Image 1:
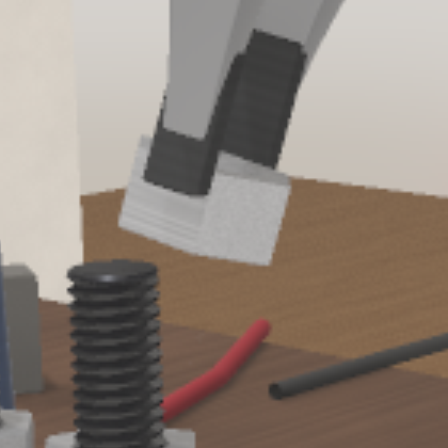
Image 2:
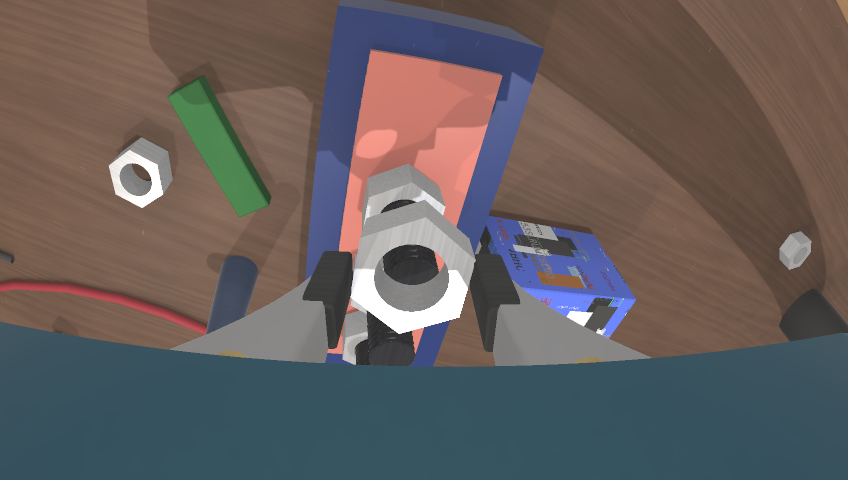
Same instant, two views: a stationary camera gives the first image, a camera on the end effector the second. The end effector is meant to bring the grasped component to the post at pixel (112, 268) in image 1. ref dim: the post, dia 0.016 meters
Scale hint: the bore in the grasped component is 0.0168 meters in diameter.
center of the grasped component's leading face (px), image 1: (193, 239)
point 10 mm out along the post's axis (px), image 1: (110, 209)
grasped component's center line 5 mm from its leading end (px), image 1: (201, 210)
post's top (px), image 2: (412, 283)
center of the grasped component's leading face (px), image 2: (412, 255)
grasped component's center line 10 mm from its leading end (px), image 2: (411, 272)
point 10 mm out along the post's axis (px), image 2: (416, 308)
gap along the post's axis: 5.2 mm
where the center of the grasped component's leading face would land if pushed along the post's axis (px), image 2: (410, 242)
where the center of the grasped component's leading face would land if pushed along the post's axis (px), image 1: (194, 270)
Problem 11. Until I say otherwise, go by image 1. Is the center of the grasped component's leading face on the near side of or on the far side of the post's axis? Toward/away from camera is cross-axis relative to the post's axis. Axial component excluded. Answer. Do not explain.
near side
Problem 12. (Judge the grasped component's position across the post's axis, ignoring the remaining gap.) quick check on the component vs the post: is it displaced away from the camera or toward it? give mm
toward the camera, 4.0 mm
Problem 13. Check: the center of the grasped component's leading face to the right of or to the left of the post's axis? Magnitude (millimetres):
right, 13.7 mm
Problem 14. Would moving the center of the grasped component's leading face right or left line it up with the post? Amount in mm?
left, 13.7 mm
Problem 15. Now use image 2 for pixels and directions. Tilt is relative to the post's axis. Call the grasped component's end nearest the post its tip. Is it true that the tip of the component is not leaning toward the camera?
Yes
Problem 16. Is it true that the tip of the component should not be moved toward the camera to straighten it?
No
